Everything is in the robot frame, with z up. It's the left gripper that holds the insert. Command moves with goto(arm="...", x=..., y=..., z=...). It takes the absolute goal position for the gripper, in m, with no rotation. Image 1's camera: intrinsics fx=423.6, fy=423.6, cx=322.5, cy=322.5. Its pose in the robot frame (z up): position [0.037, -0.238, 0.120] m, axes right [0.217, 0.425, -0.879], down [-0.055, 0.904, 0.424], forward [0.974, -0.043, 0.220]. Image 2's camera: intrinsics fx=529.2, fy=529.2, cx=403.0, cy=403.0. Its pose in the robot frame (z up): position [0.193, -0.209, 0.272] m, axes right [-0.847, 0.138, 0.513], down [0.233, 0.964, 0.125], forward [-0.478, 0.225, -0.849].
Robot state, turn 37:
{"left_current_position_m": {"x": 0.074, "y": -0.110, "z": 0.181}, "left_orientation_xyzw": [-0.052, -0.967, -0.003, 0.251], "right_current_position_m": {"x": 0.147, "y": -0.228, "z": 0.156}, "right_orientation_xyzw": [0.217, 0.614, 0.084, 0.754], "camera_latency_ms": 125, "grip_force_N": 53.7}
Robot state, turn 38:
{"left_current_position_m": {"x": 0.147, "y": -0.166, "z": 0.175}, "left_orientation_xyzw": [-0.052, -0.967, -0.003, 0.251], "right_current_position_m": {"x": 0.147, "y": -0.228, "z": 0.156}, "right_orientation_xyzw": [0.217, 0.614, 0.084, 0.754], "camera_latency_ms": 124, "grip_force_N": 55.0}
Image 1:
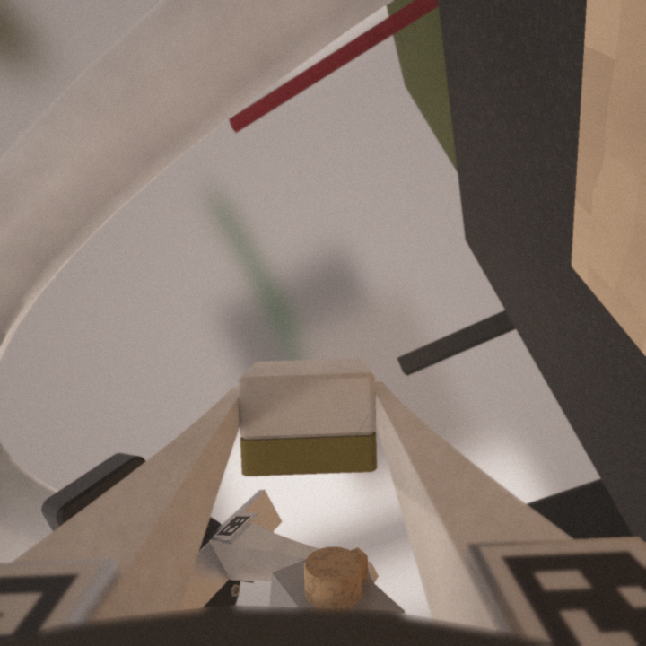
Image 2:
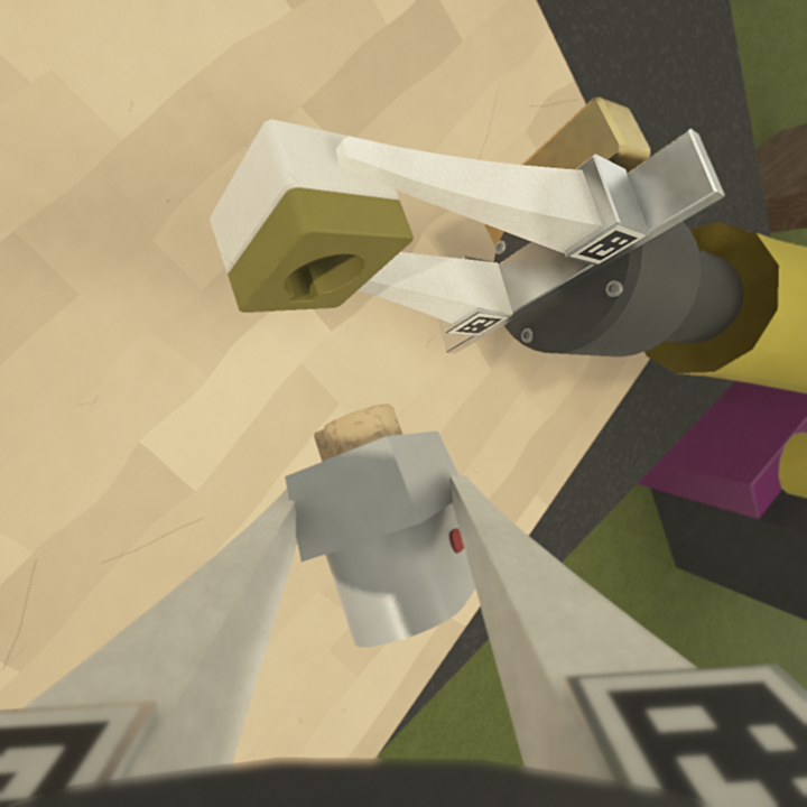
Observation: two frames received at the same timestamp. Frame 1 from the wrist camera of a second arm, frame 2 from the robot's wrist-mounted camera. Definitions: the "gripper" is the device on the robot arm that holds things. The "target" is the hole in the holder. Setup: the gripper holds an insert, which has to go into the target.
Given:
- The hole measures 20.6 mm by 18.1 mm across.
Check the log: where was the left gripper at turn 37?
{"x": 0.074, "y": -0.110, "z": 0.181}
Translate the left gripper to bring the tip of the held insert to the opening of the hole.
goto(arm="left", x=0.146, y=-0.196, z=0.167)
